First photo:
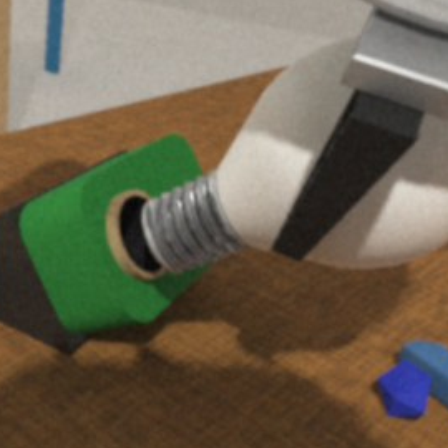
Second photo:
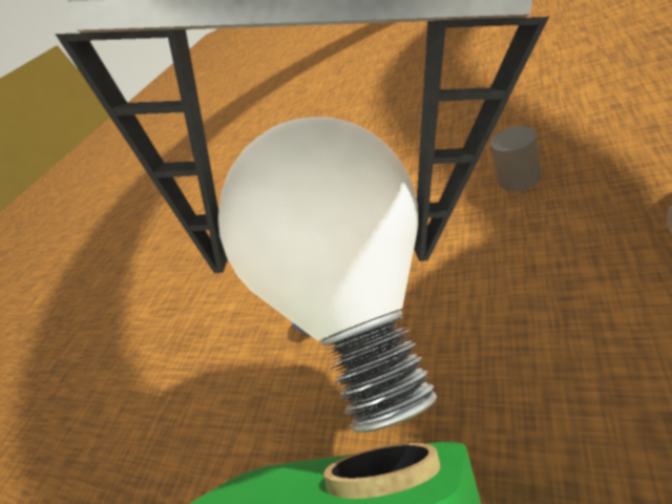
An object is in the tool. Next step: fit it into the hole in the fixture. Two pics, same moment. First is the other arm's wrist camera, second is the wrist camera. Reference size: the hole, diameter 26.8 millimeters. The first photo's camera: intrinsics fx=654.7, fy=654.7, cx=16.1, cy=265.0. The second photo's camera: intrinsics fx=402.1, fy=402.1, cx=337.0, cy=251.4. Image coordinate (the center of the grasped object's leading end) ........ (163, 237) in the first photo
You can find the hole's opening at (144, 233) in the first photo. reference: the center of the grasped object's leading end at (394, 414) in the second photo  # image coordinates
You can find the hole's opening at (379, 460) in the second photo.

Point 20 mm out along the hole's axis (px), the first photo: (196, 217)
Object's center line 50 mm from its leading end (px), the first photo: (321, 171)
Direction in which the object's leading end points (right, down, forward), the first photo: [-0.71, 0.33, 0.62]
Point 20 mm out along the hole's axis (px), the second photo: (363, 384)
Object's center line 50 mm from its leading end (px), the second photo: (331, 249)
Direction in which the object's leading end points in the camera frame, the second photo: [0.35, 0.91, -0.22]
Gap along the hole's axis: 11 mm
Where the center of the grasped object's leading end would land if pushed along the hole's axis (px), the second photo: (404, 455)
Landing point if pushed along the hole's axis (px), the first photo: (137, 245)
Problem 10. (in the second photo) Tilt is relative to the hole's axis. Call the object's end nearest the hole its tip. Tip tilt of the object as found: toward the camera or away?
As found, the tip is tilted 2° away from the camera.
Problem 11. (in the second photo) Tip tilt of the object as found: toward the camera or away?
As found, the tip is tilted 2° away from the camera.
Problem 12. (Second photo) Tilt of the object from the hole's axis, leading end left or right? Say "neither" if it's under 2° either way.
Right
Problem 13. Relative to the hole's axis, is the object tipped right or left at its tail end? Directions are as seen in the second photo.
Left
